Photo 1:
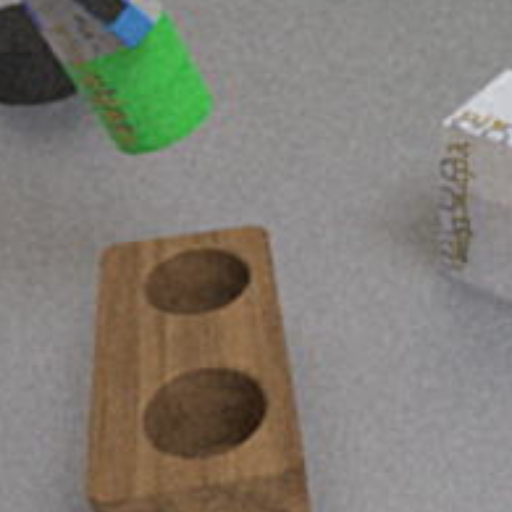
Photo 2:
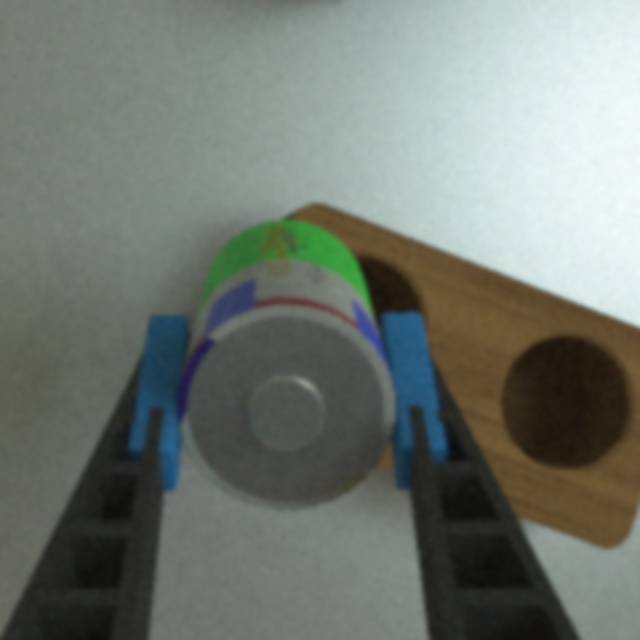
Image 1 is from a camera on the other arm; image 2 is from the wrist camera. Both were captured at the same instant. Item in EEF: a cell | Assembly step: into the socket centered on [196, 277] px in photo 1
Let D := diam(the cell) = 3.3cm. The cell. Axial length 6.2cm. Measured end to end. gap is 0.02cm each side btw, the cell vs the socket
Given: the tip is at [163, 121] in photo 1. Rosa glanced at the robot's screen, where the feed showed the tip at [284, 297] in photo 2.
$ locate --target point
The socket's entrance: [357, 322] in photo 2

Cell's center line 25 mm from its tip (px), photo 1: [123, 52]
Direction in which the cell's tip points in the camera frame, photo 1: [0.30, 0.69, 0.66]
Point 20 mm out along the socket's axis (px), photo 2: [373, 325]
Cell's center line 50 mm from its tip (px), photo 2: [285, 384]
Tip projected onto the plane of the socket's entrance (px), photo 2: [263, 296]
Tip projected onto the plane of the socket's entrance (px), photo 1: [187, 233]
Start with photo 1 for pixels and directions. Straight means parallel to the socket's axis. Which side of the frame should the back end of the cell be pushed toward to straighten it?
Right
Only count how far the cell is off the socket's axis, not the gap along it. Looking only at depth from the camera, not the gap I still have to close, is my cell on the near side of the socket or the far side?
It's on the far side.
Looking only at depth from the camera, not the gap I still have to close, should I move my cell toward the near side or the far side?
Toward the near side.
